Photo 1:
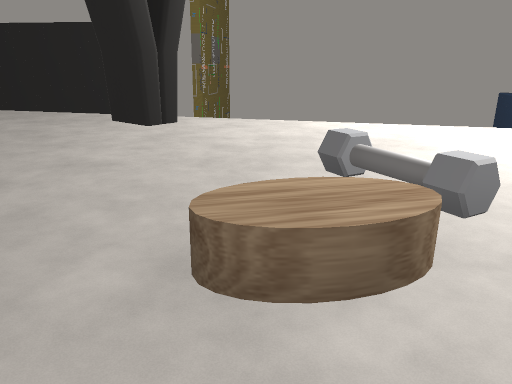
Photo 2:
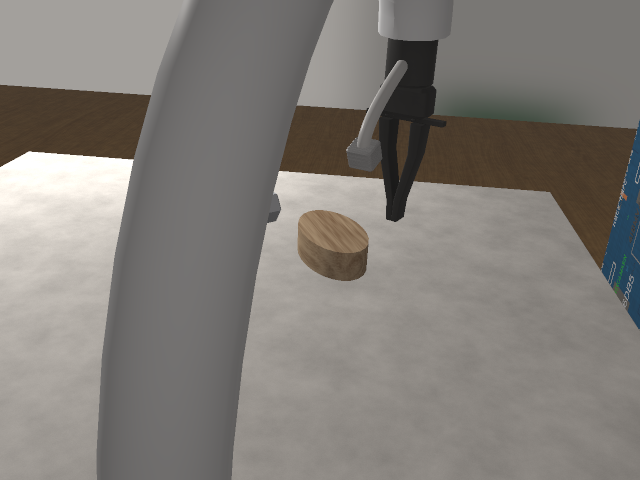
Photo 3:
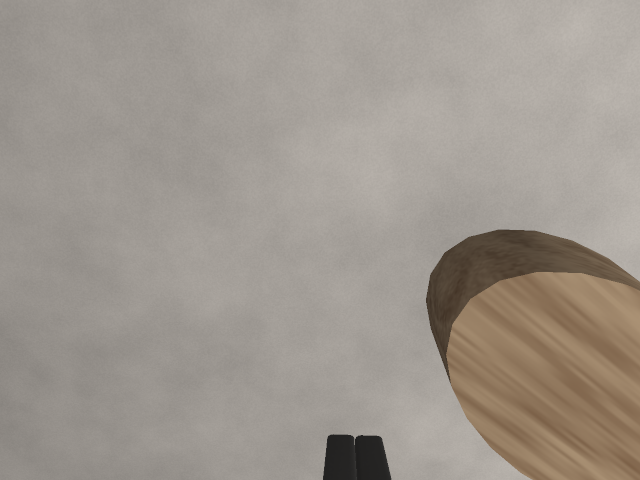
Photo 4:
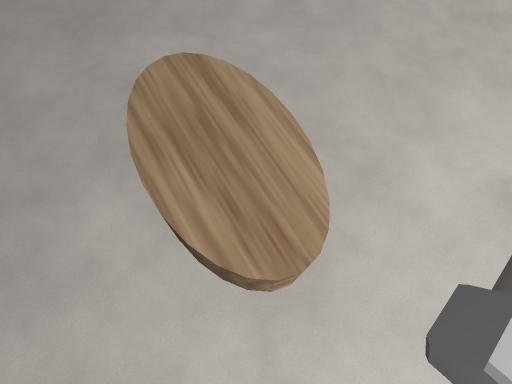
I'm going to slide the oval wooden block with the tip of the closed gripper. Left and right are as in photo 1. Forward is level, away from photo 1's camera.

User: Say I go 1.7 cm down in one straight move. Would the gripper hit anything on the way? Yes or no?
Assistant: No
